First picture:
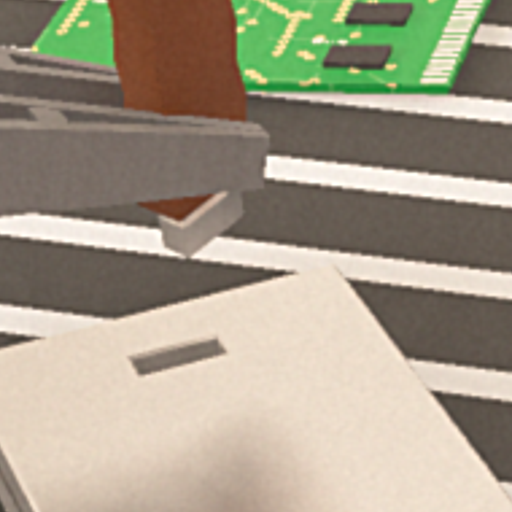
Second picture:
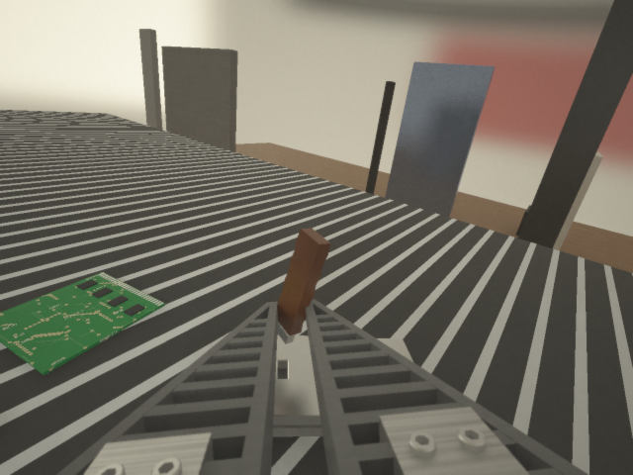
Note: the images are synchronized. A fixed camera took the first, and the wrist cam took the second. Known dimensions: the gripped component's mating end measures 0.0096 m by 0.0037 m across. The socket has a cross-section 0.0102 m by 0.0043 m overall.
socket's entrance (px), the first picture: (179, 354)
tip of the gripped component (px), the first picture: (204, 232)
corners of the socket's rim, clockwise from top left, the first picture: (130, 357), (217, 334), (228, 351), (141, 374)
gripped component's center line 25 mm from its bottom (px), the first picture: (176, 48)
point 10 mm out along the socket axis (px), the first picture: (166, 278)
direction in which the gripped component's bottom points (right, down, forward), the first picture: [-0.01, 0.75, 0.66]
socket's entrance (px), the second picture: (282, 369)
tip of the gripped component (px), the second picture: (283, 336)
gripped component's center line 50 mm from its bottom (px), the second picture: (315, 237)
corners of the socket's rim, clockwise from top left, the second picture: (278, 360), (287, 360), (287, 378), (277, 378)
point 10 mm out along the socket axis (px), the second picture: (284, 351)
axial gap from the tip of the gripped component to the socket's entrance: 14 mm
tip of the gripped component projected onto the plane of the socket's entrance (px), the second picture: (280, 360)
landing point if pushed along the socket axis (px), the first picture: (220, 339)

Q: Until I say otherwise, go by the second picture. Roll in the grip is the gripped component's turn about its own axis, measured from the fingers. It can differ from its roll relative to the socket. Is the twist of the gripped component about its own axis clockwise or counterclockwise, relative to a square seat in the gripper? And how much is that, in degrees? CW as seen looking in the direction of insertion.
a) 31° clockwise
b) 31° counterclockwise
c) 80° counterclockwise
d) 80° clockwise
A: b

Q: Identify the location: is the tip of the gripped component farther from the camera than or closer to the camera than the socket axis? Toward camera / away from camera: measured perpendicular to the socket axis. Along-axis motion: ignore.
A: farther

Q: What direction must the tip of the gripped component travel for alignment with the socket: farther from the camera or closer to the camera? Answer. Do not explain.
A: closer

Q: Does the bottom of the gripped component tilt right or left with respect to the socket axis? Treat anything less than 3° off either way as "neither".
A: left

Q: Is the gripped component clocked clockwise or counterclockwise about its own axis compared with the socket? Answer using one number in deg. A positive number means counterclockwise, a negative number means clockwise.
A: 32

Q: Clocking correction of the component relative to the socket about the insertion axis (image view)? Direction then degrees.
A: CW 32 deg

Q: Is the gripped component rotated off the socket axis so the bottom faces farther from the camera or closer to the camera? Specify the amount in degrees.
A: farther, 1°
